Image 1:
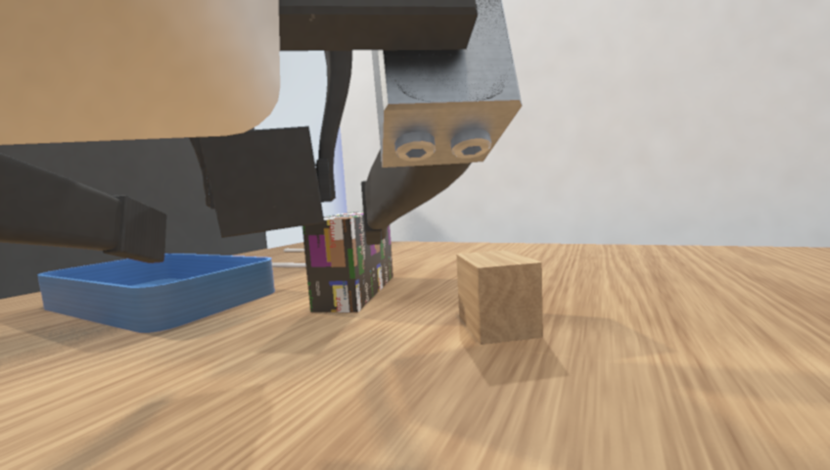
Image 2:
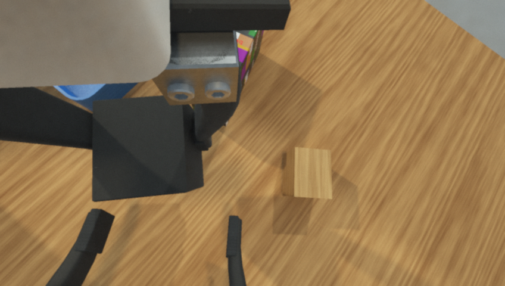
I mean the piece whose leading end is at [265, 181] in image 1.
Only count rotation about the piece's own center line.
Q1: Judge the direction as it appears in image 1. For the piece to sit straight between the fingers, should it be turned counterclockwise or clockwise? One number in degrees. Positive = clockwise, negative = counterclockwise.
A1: 4
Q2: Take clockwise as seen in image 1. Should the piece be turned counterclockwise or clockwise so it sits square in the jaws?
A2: clockwise
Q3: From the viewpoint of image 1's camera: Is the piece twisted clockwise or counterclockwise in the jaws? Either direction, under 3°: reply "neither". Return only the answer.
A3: counterclockwise
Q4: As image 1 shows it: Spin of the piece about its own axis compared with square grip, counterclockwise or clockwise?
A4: counterclockwise
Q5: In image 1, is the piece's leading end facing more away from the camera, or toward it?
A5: toward
